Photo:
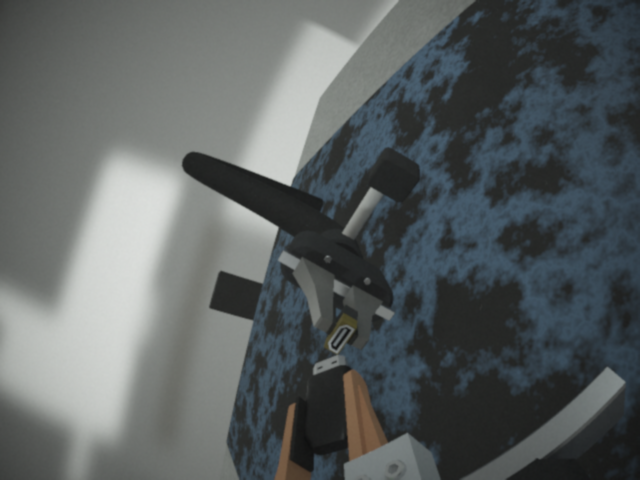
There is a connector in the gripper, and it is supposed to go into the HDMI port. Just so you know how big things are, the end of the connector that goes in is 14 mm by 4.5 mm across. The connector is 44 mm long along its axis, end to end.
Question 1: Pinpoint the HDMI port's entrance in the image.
(339, 338)
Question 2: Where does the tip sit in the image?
(329, 362)
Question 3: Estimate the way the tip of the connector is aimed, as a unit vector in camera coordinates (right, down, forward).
[0.00, -0.23, 0.97]
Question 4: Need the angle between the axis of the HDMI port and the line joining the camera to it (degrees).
27
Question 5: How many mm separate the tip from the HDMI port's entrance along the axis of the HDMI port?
28.6 mm
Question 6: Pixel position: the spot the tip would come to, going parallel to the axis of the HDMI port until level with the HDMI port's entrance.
(336, 333)
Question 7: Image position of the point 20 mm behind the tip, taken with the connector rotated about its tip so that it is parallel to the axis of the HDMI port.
(322, 391)
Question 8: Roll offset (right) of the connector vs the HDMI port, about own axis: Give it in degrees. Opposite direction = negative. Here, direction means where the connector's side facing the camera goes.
33
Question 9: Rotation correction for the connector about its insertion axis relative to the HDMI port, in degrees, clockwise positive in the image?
-33
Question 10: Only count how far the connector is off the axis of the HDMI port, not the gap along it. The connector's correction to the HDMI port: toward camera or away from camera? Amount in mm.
Away from camera, 2.4 mm.
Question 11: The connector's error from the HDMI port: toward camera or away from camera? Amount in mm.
Toward camera, 2.4 mm.
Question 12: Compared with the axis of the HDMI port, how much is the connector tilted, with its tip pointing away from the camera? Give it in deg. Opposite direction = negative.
-4
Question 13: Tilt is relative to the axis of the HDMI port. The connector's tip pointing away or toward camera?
toward
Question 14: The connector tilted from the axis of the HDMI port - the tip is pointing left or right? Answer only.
Left
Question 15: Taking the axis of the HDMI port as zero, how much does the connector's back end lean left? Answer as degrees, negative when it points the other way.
-9
